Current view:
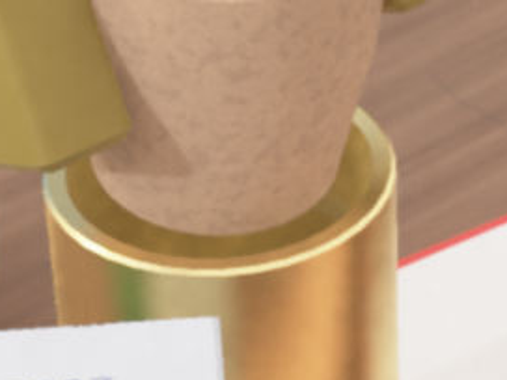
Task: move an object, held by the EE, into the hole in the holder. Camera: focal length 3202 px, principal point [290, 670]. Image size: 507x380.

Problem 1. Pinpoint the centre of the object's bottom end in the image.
[214, 151]
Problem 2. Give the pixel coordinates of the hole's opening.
[219, 167]
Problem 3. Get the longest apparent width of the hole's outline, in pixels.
307 px
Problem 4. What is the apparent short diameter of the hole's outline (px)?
175 px
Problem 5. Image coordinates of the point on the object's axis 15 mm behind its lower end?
[219, 32]
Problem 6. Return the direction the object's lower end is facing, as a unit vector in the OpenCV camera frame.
[-0.05, 0.65, 0.76]
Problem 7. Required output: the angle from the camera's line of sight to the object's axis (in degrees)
50°
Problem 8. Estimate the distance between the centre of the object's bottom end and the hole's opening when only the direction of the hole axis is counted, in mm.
1.8 mm
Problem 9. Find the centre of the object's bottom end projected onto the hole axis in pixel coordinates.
[218, 151]
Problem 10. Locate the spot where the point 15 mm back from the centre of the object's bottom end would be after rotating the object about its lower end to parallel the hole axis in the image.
[206, 23]
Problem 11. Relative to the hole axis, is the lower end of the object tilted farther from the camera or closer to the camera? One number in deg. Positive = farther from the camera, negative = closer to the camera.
6
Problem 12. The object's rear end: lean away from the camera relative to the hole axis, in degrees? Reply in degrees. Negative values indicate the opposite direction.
-6
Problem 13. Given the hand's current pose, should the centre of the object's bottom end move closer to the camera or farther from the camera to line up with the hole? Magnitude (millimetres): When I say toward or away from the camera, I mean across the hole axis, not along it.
0.0 mm
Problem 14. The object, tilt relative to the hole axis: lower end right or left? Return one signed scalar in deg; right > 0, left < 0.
-4
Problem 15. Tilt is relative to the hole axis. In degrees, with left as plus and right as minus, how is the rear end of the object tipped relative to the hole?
-4°
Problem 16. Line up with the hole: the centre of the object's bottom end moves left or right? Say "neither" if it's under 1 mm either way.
neither
